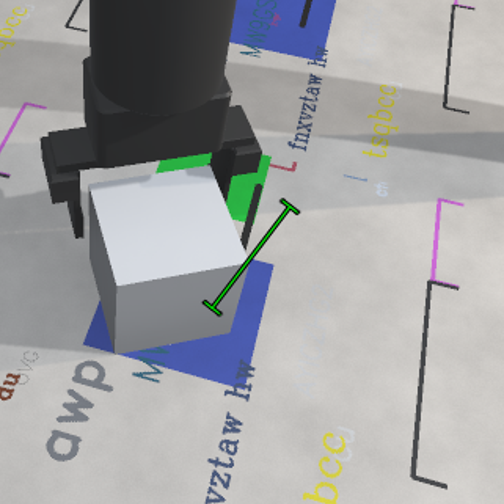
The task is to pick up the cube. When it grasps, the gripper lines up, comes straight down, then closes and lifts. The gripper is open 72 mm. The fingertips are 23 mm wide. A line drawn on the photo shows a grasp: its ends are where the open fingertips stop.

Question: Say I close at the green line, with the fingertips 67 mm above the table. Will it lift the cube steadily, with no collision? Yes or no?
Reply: No
